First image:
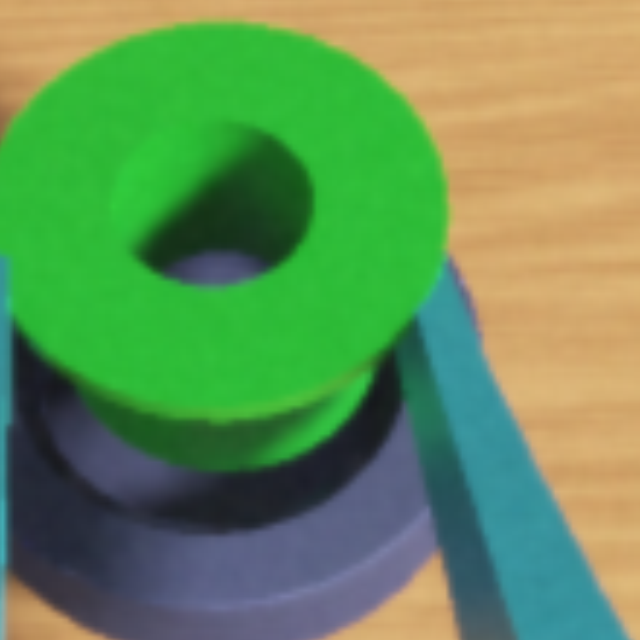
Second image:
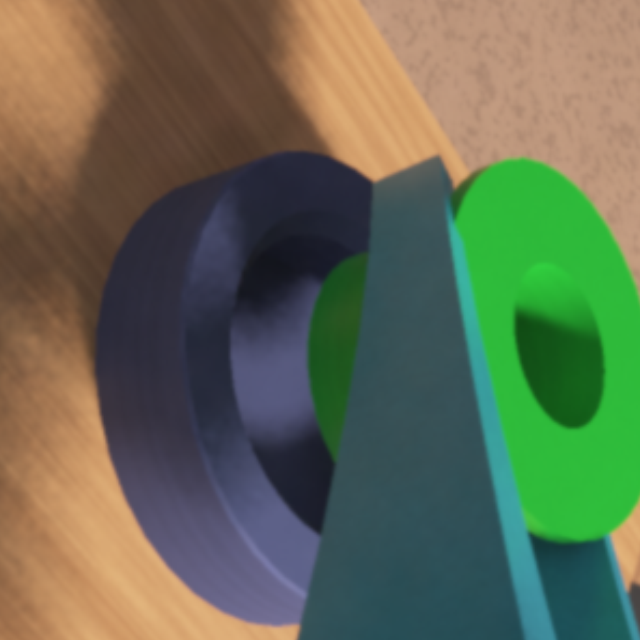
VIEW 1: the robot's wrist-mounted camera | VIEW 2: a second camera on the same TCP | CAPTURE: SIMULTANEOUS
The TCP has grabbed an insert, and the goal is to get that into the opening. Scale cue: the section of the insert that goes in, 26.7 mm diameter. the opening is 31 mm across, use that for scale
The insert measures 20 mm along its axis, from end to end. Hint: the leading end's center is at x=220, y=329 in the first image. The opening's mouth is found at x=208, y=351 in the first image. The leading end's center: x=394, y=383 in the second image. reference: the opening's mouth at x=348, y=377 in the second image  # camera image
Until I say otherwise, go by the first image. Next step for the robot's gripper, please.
It's lined up and straight, so push it straight in.
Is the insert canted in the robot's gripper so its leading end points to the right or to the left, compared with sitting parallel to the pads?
Right
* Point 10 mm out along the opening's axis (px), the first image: x=203, y=292
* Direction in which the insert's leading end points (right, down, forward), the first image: [0.10, 0.57, 0.82]
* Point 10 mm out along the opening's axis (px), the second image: x=427, y=358
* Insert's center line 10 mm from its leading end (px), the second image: x=476, y=364
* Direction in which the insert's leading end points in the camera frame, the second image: [-0.78, 0.21, 0.59]
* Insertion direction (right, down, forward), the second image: [-0.78, 0.21, 0.59]
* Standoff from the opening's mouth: 5.6 mm
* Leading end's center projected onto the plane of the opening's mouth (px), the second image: x=350, y=393
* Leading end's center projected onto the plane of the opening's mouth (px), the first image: x=222, y=362
